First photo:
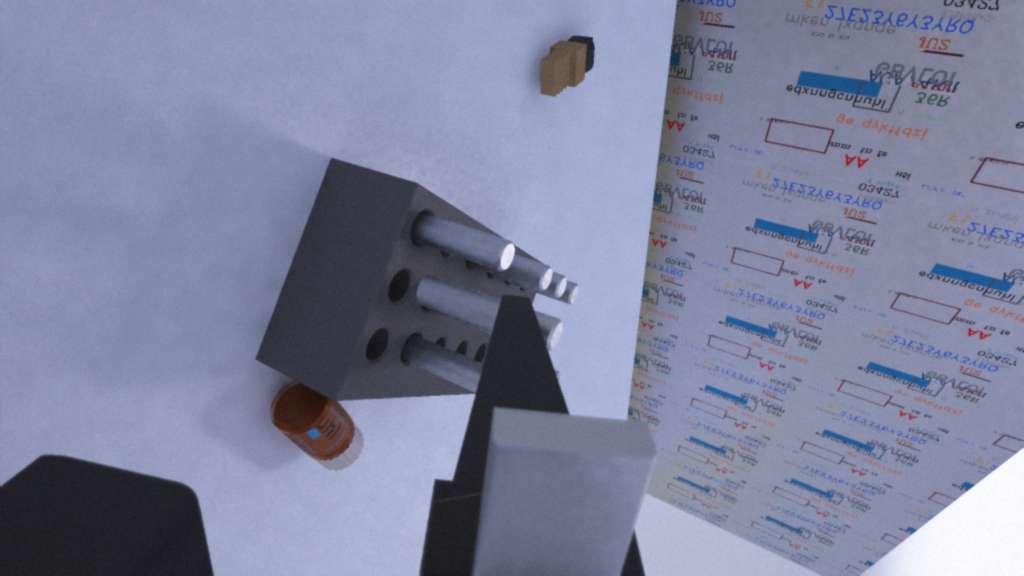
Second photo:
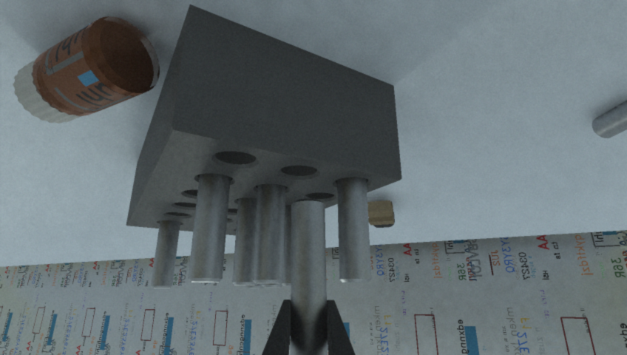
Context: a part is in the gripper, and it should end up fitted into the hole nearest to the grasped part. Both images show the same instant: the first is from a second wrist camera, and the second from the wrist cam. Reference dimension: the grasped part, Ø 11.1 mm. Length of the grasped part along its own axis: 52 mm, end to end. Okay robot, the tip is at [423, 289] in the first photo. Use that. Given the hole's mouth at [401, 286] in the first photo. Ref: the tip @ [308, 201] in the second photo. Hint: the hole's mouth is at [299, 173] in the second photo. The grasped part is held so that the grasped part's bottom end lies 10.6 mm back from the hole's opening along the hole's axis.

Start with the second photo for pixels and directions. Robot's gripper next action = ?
Shift the part 3.2 mm left and 1.2 mm to the far side. Then slide it straight in.
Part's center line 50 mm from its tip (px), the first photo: [551, 334]
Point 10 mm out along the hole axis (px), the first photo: [423, 295]
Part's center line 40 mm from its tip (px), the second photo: [308, 332]
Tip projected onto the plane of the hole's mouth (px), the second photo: [308, 171]
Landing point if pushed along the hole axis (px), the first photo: [399, 280]
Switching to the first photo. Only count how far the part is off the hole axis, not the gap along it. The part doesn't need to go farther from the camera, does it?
Yes, it does.
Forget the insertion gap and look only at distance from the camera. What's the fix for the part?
Move it away from the camera.
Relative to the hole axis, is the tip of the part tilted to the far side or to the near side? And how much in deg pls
Near side, 1 degree
